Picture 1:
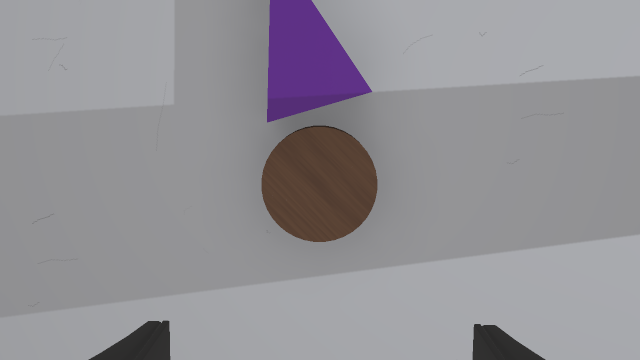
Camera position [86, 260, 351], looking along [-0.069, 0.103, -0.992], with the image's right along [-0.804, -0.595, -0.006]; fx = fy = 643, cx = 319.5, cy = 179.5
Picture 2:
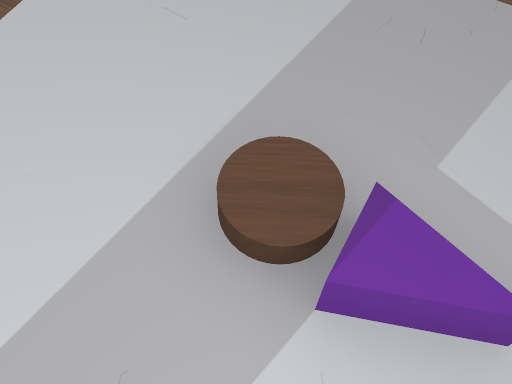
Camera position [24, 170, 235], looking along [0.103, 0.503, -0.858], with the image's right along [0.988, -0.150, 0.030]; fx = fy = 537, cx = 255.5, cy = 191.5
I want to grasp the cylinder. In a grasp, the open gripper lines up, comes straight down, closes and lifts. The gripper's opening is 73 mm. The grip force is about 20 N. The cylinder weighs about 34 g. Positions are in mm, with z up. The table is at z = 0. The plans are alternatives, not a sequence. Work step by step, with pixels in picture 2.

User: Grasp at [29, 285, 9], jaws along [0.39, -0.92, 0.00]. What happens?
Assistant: Open fingertips: [180, 173] and [256, 294]
Their height above the table: 9 mm
Way in: clear.
The fingers overlap it by 11 mm from their tips.
They only catch its edge, so the first finger pushes it aside.
Answer: A finger catches its edge, and pushes it aside.

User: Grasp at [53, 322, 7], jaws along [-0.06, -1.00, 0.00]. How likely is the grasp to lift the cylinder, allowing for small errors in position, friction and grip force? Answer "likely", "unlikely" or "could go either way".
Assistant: Open fingertips: [248, 105] and [261, 224]
Their height above the table: 7 mm
Way in: a finger hits the cylinder at [277, 211].
Answer: unlikely

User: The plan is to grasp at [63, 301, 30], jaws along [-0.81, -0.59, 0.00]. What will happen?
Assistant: Open fingertips: [225, 217] and [336, 125]
Their height above the table: 30 mm
Way in: clear.
Between the pads: nothing. They close 10 mm short of it.
Answer: The fingers miss it, and close on air.
